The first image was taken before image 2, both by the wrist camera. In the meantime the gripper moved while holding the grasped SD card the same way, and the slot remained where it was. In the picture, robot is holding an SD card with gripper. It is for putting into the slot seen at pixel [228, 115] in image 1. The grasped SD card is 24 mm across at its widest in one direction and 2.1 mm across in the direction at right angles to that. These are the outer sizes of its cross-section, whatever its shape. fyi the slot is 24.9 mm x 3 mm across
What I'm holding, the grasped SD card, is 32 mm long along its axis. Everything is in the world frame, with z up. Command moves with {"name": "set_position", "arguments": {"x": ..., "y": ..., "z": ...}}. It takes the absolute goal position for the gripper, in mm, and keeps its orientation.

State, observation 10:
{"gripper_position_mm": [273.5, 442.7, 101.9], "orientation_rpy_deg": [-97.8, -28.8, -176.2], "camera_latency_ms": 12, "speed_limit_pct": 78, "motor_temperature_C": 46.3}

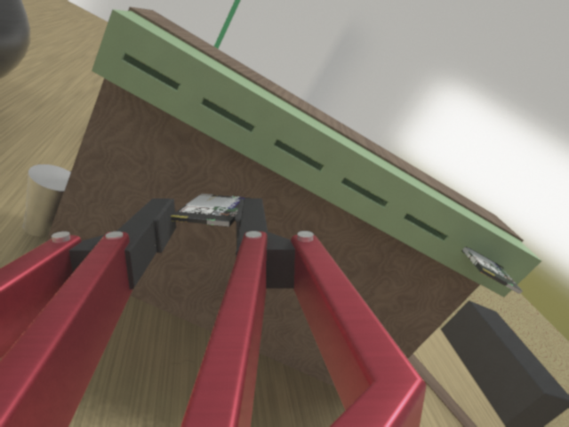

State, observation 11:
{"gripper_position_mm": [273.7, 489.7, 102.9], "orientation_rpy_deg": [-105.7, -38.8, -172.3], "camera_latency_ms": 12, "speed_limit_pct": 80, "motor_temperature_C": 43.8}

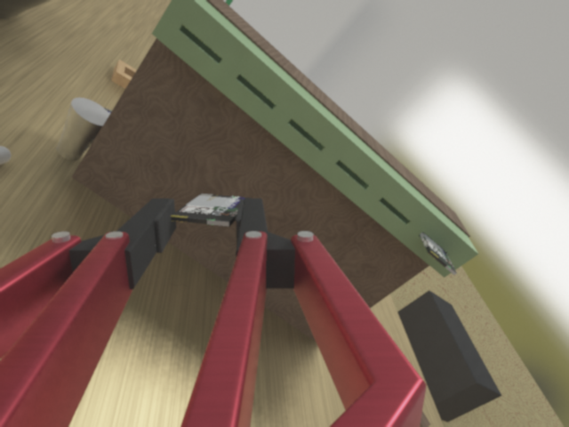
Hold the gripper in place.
{"name": "set_position", "arguments": {"x": 273.7, "y": 489.7, "z": 102.9}}
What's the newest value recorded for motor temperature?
43.8 C
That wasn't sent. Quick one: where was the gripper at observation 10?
[273.5, 442.7, 101.9]
